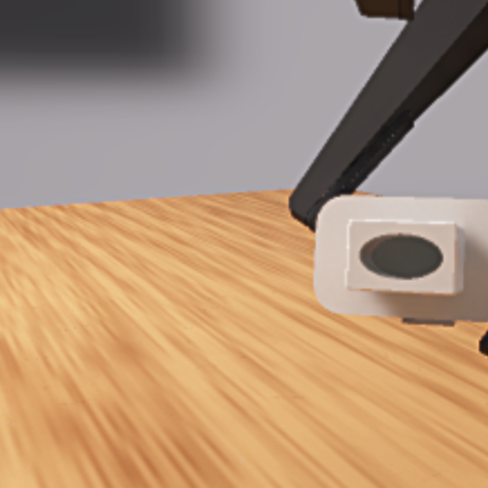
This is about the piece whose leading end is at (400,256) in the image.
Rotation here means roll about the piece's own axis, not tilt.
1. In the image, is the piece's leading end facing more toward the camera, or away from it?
toward
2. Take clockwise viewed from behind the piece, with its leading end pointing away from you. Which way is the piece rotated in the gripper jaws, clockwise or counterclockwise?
clockwise
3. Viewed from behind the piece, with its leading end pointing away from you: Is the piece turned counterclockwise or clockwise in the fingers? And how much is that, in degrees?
clockwise, 31°
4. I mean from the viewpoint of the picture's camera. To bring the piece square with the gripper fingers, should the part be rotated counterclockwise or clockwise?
clockwise
